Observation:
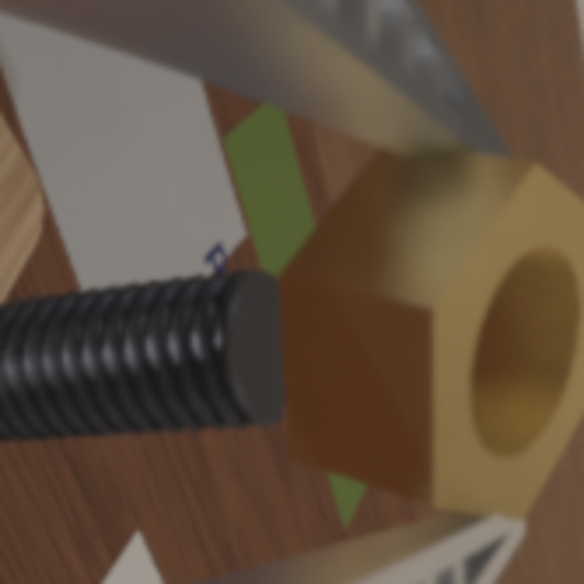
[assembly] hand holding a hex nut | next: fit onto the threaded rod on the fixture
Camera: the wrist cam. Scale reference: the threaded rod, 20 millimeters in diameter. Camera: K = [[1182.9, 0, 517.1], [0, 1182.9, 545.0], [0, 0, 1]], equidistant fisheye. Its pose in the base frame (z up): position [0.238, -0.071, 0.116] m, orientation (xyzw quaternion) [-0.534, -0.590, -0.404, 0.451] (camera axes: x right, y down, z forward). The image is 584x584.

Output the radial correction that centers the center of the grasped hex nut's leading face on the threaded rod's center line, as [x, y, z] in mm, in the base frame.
[-2.8, 16.4, 0.0]

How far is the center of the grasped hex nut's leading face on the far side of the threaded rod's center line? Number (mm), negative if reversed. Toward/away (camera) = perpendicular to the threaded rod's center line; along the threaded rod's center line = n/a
-16.5

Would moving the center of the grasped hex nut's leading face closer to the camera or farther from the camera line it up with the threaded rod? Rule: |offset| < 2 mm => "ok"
Farther

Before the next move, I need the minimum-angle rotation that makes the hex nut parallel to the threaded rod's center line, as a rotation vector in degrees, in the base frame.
[-8, -18, 0]

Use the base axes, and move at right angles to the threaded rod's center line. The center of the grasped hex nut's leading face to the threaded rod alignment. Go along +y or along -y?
+y

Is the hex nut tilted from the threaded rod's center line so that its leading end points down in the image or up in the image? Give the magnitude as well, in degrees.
Up, 15 degrees

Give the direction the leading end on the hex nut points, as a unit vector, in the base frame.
[-0.31, 0.14, -0.94]

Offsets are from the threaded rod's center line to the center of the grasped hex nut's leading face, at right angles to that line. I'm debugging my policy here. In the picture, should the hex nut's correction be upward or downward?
Downward

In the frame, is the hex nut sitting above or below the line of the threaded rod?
Above

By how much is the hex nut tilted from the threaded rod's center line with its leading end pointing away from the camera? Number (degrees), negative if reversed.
14

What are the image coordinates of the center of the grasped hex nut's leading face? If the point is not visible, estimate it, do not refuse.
(383, 318)

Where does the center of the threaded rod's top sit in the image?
(269, 347)

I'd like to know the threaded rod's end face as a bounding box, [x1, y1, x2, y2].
[233, 273, 301, 421]

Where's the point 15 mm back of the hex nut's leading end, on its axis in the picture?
(510, 348)

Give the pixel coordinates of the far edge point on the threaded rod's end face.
(301, 344)

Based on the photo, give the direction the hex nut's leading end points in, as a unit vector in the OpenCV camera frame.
[-0.86, -0.29, 0.42]

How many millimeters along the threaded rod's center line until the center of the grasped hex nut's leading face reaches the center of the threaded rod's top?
21.7 mm

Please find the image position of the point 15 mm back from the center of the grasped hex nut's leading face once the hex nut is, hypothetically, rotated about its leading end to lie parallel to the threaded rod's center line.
(526, 308)

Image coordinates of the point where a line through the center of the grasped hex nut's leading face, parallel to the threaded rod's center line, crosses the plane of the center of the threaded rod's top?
(199, 333)
